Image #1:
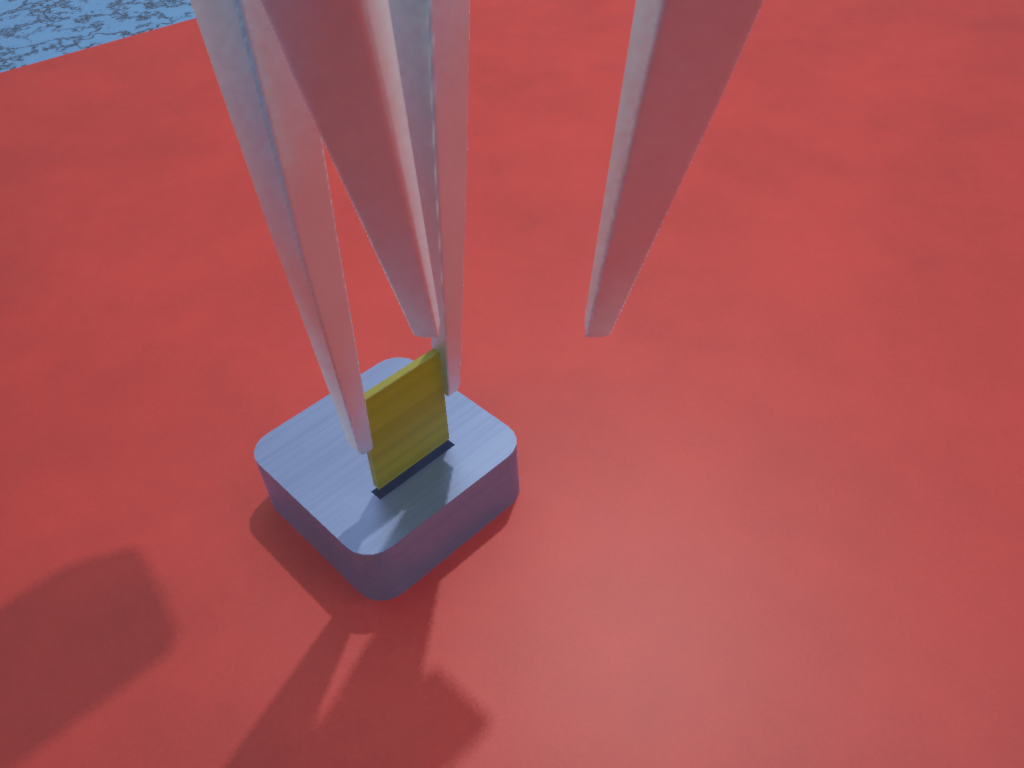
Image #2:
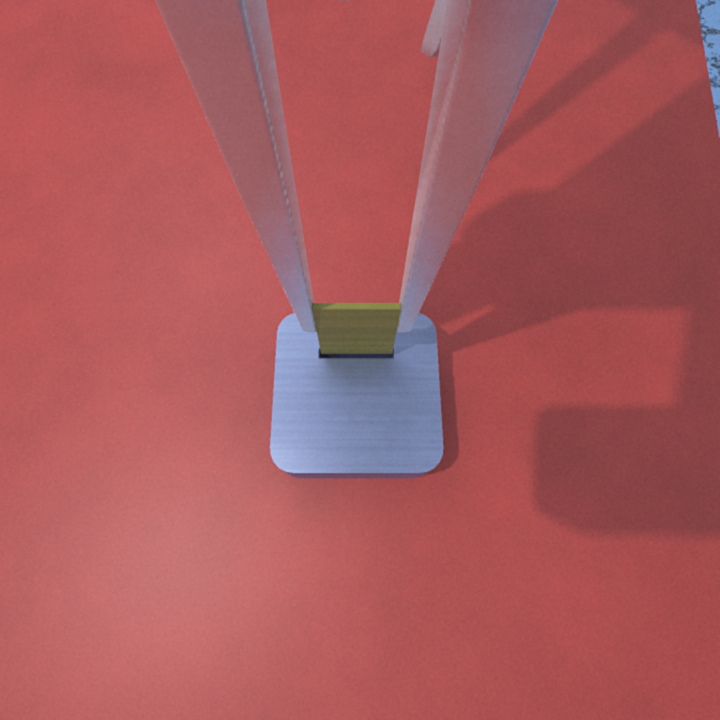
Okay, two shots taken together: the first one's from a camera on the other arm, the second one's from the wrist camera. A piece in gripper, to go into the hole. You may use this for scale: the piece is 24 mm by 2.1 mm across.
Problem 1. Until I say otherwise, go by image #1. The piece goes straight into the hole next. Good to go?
Yes. It's lined up and straight, so push it straight in.
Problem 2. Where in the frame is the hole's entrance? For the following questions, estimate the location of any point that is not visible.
[414, 467]
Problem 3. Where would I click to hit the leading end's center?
[412, 461]
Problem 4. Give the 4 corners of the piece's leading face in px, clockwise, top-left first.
[373, 485], [444, 435], [449, 439], [379, 490]
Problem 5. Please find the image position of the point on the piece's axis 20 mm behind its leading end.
[404, 409]
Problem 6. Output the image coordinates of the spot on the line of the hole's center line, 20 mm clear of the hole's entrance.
[403, 414]
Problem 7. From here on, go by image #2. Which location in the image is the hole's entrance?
[356, 353]
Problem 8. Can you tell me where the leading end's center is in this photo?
[356, 350]
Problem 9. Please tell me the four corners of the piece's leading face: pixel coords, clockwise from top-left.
[321, 347], [392, 347], [392, 353], [320, 353]
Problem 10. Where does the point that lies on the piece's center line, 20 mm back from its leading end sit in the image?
[356, 324]
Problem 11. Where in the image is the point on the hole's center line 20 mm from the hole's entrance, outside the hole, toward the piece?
[356, 330]
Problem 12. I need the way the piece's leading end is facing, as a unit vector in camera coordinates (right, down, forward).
[0.00, 0.37, 0.93]
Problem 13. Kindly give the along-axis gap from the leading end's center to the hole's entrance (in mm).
2.5
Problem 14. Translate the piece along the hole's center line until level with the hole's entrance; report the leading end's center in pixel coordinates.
[356, 353]
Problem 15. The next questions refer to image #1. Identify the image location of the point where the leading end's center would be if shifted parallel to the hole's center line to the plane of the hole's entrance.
[413, 468]
